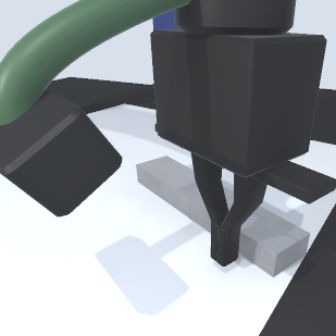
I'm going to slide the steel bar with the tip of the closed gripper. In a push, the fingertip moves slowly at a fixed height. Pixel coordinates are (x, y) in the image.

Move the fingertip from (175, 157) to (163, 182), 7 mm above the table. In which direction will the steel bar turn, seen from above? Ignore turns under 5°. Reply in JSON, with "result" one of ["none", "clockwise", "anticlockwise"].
{"result": "anticlockwise"}
